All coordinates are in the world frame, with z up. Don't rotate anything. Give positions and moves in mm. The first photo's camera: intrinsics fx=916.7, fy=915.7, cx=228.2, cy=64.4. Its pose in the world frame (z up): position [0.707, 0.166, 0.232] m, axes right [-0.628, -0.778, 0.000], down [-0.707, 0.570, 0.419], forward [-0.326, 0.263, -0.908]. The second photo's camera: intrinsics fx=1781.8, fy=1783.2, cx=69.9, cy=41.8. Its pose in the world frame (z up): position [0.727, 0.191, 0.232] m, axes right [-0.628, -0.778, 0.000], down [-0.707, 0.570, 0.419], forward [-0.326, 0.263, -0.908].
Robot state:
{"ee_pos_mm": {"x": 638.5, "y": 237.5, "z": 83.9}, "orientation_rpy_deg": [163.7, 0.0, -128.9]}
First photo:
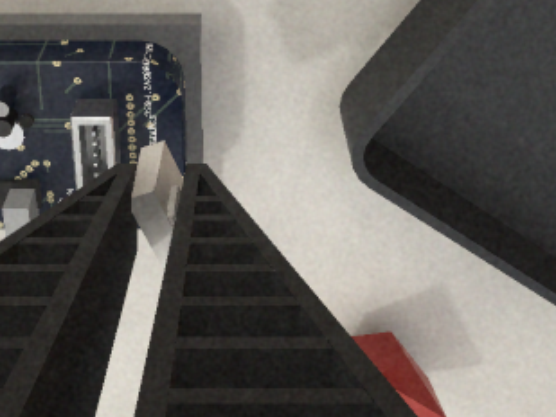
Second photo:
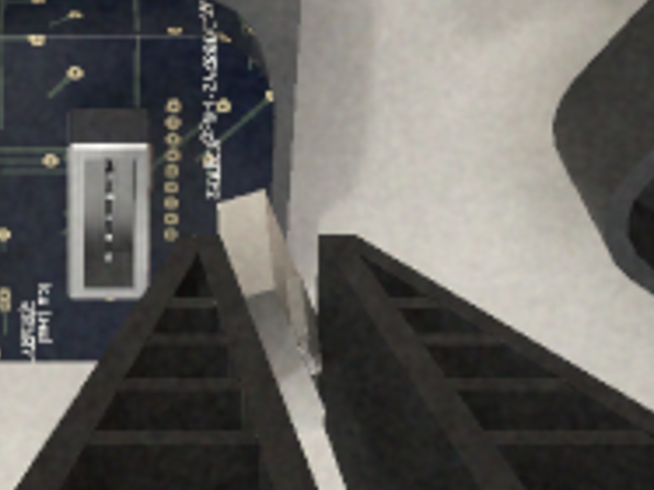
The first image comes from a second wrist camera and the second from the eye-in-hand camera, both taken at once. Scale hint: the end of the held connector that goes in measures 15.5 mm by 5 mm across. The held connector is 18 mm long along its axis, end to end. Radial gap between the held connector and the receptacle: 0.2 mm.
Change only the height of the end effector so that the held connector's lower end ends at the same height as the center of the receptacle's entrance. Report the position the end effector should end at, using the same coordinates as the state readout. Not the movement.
{"x": 638.5, "y": 237.5, "z": 77.0}
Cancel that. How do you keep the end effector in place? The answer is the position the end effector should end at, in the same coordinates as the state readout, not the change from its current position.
{"x": 638.5, "y": 237.5, "z": 83.9}
